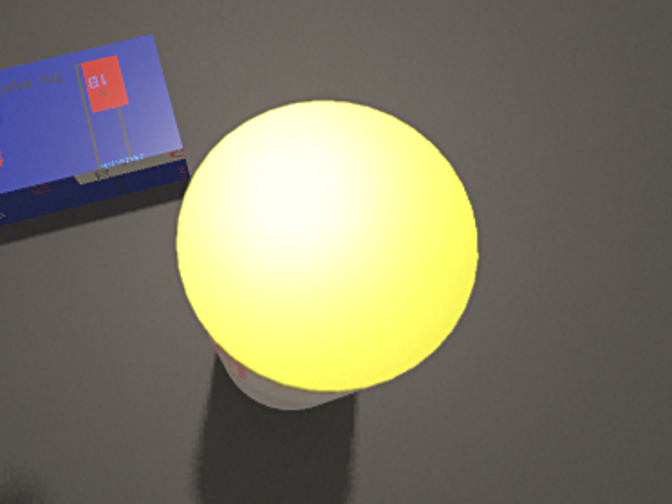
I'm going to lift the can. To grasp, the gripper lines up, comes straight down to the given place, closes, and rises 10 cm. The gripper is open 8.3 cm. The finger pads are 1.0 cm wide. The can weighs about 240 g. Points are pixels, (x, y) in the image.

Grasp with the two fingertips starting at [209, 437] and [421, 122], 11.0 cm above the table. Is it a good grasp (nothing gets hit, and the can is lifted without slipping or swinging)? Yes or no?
Yes
